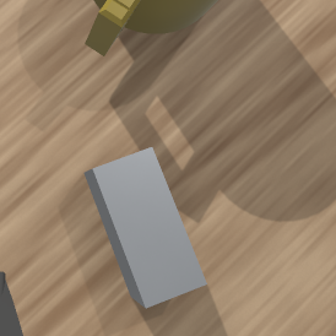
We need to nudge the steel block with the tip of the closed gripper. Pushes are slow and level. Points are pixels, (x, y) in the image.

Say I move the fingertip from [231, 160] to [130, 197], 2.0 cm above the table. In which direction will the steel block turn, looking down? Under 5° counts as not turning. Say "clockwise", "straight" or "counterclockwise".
counterclockwise
